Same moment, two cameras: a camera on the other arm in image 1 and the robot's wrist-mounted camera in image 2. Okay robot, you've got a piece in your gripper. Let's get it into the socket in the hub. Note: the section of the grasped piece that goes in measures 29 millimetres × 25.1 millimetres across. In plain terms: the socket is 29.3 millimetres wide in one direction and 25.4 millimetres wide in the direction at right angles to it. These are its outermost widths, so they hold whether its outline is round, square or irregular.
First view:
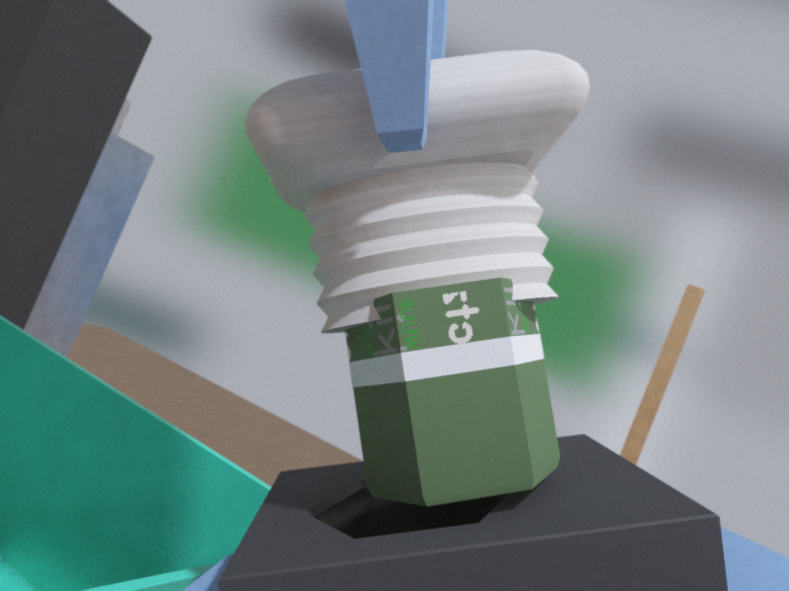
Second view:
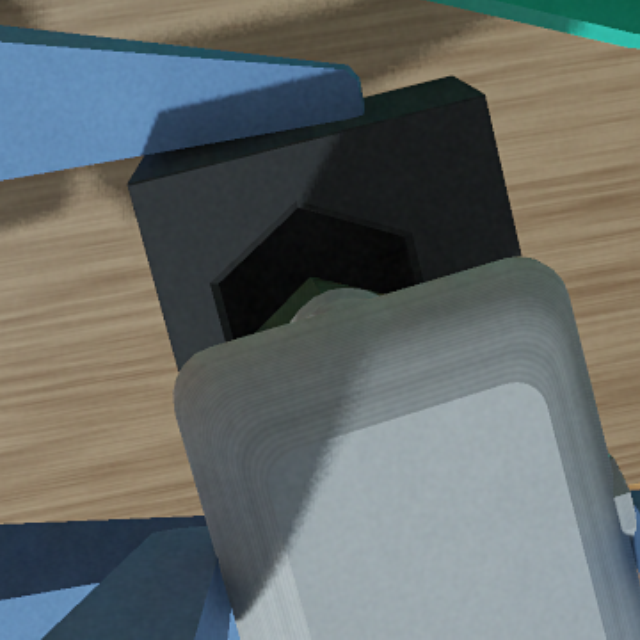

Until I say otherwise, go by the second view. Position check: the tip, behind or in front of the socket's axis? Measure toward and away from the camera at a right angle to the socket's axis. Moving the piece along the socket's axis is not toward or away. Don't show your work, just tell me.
Behind
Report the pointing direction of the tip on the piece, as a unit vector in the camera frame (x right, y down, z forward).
[-0.13, -0.08, 0.99]
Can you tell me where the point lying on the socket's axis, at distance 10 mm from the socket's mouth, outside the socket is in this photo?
(329, 338)
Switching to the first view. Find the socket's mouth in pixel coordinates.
(410, 498)
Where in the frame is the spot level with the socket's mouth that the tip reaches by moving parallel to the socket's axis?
(467, 492)
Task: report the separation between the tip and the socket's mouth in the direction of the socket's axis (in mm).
1.6 mm
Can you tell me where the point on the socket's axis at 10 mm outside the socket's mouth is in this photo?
(403, 431)
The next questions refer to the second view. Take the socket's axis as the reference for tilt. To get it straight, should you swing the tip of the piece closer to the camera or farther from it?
closer
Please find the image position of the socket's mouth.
(325, 314)
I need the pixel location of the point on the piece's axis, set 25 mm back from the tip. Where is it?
(371, 444)
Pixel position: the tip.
(337, 378)
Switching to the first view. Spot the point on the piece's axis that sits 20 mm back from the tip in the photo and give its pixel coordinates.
(445, 347)
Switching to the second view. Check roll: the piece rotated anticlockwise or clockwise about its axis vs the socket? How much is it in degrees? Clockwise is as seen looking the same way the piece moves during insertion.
Anticlockwise, 1 degree
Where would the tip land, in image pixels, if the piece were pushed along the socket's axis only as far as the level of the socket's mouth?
(336, 374)
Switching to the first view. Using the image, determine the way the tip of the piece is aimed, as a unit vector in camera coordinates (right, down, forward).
[0.15, 0.98, -0.10]
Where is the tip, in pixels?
(466, 482)
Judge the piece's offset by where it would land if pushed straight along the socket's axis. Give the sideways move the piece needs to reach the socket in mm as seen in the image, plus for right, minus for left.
-8.4 mm
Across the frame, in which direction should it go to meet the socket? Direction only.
left
